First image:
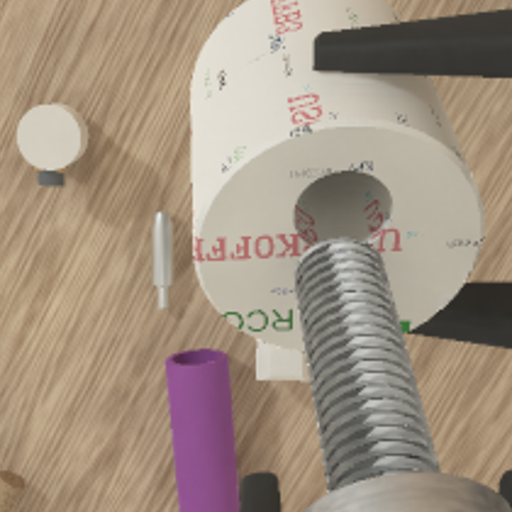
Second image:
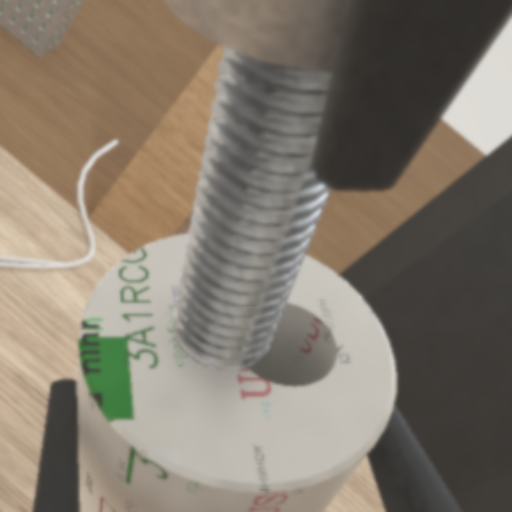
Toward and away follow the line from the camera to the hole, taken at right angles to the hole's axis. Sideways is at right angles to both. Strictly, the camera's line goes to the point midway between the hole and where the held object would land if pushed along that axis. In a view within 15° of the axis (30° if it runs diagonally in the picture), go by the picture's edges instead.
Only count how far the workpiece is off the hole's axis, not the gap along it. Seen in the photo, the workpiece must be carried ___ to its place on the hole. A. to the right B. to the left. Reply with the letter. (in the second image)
A
